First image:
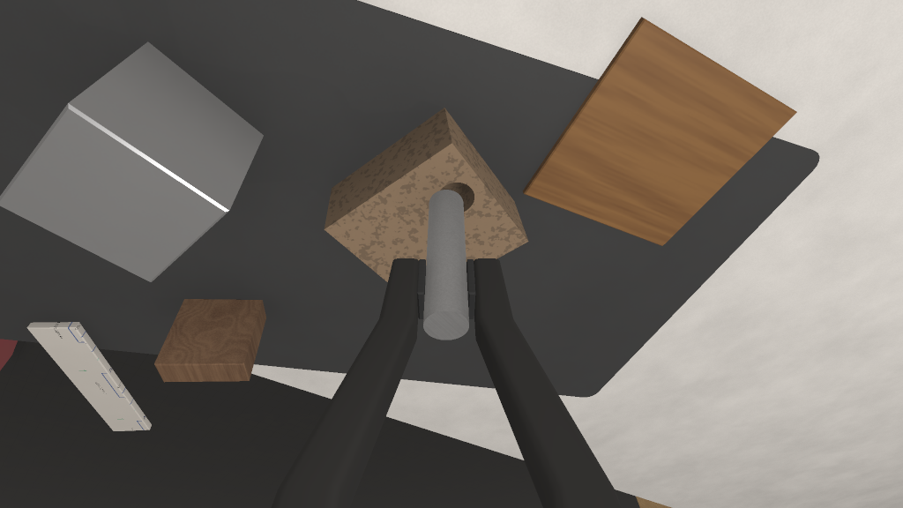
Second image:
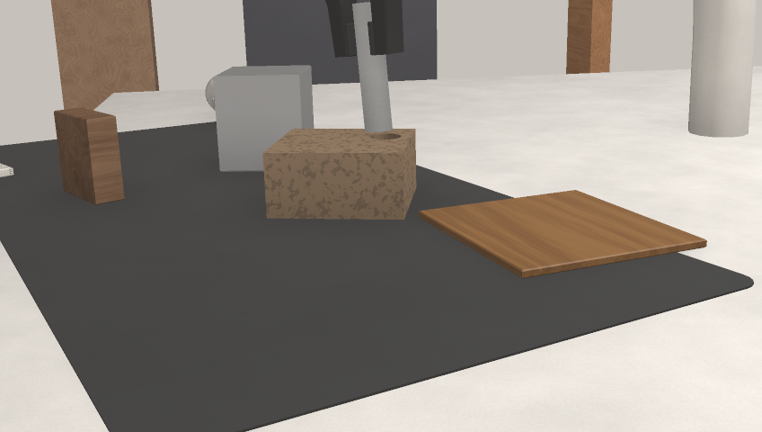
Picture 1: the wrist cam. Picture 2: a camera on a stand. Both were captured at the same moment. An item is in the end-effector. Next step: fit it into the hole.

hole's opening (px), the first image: [455, 198]
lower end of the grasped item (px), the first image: [446, 203]
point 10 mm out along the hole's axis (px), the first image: [458, 212]
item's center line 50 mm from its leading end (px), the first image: [446, 289]
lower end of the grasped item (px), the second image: [378, 130]
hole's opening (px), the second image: [385, 136]
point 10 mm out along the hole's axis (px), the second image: [385, 117]
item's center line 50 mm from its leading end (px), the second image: [369, 34]
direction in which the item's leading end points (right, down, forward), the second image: [0.10, 0.97, 0.22]
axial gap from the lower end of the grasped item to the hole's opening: 2.9 mm
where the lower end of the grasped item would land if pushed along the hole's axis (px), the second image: [378, 135]
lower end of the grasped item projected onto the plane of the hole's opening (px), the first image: [445, 200]
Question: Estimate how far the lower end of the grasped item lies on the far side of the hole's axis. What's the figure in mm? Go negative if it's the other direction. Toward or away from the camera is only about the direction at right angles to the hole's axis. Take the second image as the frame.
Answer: 2.6
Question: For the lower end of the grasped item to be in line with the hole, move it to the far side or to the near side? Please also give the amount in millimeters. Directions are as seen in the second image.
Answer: near side, 2.6 mm
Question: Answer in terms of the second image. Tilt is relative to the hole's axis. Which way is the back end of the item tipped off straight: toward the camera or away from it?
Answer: The back end is tipped away from the camera.
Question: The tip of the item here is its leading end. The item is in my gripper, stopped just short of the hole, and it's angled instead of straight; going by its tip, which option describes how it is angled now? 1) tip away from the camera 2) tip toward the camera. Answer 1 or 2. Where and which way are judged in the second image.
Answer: 2
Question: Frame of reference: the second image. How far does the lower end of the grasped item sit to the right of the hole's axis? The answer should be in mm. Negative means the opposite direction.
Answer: -3.5
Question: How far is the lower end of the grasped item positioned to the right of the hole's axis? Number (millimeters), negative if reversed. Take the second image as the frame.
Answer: -3.5
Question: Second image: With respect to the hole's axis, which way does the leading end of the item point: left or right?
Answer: right
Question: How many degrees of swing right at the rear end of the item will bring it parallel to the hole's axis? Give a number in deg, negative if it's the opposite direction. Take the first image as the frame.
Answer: 5
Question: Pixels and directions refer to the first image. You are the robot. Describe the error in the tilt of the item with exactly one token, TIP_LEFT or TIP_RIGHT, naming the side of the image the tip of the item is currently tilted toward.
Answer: TIP_RIGHT
